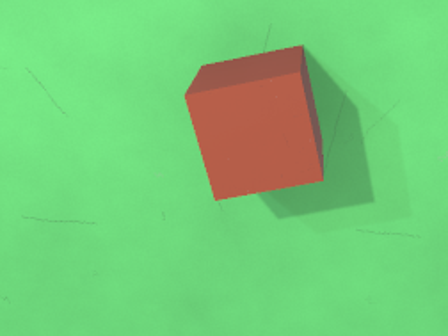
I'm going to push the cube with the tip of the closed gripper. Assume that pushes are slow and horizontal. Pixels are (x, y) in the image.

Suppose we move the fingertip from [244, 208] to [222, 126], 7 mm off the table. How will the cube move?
It slides, and turns clockwise by about 30° (seen from above).
